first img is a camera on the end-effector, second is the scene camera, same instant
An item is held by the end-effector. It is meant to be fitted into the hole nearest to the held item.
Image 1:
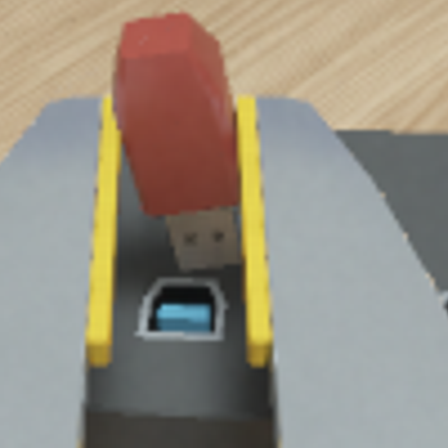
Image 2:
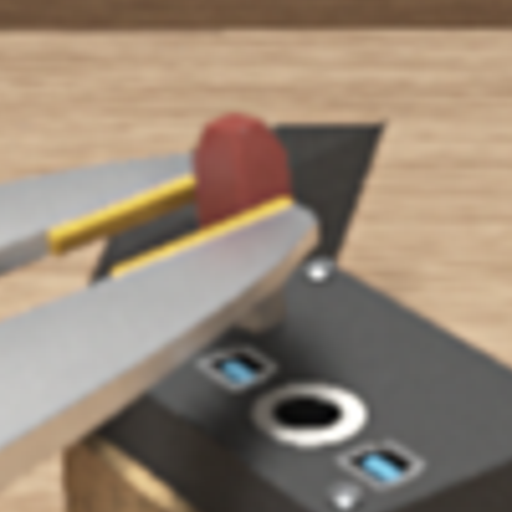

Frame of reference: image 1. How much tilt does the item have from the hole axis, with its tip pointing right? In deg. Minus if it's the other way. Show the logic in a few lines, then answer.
Tip at (211, 246)
30 mm back along its center line: (165, 69)
If it were straight, that would be at (199, 63)
The difference has a component of 34.7 px left
At about 8.85 px/mm, that's 34.7 / 8.85 = 3.9 mm
Its back end leans asin(3.9 / 30) = 7° that way, so its tip points right
Answer: 7

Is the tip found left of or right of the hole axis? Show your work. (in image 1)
Tip at (211, 246), hole at (183, 308)
Gap along the axis ≈ 10.5 mm
Pushed straight in, it lands at (215, 301)
Its miss has a component of 32.5 px right
Scale that way ≈ 7.59 px/mm
Offset = 32.5 / 7.59 = 4.3 mm
Answer: Right
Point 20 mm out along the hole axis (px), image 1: (173, 200)
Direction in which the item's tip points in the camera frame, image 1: [0.19, 0.76, 0.62]
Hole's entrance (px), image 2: (238, 367)
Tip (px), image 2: (259, 319)
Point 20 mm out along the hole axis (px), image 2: (236, 262)
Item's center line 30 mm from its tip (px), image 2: (237, 151)
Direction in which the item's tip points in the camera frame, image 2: [0.17, 0.93, 0.32]
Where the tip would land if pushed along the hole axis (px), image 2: (260, 374)
